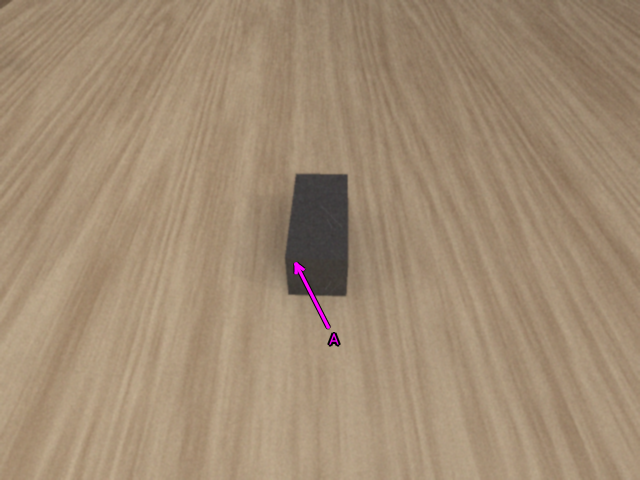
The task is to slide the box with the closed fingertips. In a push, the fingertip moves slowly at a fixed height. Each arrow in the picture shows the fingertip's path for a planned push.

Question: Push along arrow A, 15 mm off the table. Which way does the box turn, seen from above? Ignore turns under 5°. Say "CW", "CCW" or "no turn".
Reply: CW
